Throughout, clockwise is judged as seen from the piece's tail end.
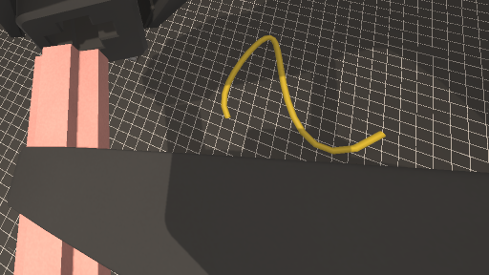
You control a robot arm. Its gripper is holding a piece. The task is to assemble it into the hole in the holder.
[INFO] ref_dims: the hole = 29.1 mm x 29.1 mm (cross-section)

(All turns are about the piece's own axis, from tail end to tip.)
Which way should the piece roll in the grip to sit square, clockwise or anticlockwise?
Clockwise

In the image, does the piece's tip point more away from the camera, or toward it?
Away
